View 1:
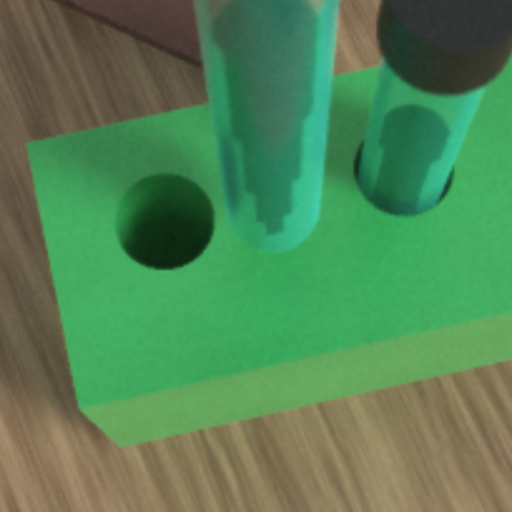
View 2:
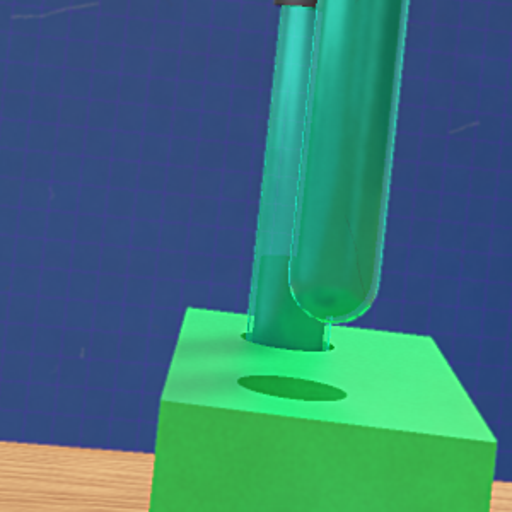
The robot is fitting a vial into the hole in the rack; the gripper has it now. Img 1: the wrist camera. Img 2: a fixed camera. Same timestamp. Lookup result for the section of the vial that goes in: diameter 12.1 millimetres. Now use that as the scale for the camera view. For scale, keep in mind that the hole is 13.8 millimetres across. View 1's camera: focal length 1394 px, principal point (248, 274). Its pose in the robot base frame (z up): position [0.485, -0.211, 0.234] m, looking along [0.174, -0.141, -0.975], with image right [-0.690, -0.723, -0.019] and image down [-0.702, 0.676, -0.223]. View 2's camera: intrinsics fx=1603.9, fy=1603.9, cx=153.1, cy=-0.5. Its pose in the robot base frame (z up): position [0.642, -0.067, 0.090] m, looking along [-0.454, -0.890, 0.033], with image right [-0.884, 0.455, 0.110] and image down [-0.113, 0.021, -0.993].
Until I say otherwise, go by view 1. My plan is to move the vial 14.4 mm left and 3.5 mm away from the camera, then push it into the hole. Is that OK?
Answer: Yes. It's already straight, so go ahead.
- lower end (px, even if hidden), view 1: (272, 217)
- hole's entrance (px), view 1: (164, 221)
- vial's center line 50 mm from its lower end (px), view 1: (269, 82)
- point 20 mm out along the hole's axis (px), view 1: (152, 179)
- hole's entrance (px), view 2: (292, 387)
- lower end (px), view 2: (329, 321)
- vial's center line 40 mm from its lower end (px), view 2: (360, 21)
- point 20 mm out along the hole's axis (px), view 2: (309, 226)
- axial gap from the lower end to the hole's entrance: 6.5 mm
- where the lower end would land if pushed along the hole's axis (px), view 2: (323, 370)
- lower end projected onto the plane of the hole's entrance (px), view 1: (272, 230)
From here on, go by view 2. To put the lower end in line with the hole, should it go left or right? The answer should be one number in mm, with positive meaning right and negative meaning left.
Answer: -3.8
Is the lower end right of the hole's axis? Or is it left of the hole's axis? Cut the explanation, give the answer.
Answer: right
